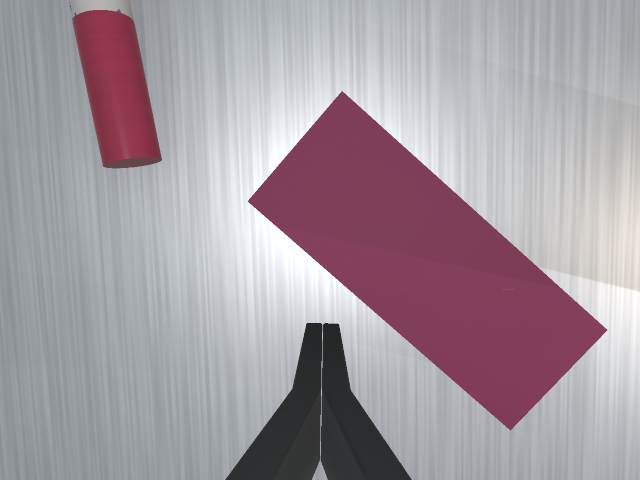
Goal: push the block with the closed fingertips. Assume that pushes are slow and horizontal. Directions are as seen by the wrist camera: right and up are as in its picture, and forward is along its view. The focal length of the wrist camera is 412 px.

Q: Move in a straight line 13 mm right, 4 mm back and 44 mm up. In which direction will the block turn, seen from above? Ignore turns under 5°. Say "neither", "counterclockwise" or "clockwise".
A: clockwise

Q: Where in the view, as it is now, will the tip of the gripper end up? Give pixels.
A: (363, 214)

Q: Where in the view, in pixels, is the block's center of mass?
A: (412, 256)
